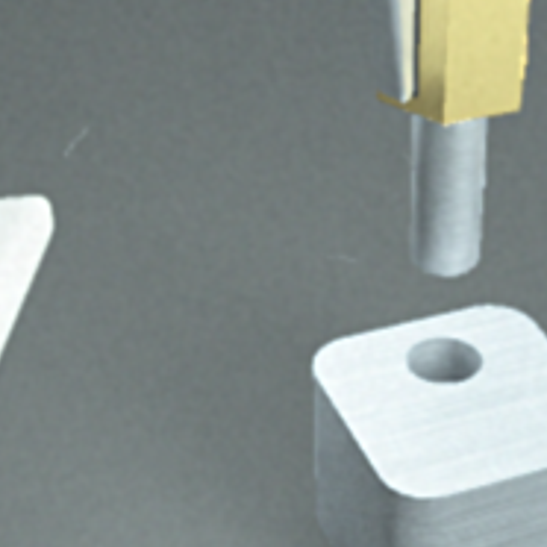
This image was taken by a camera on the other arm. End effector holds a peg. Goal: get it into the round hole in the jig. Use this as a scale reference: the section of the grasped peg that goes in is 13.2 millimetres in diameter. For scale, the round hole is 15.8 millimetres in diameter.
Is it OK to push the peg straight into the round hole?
Yes. It's lined up and straight, so guide it straight in.
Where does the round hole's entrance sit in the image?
(443, 360)
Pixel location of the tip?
(444, 259)
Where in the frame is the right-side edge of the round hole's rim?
(483, 361)
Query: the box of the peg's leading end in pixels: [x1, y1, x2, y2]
[415, 244, 472, 275]
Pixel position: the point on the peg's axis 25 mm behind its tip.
(449, 146)
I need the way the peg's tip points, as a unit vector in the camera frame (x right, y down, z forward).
[-0.02, 0.81, 0.59]
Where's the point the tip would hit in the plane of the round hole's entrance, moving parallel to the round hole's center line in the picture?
(440, 359)
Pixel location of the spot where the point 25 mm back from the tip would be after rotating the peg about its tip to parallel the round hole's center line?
(449, 145)
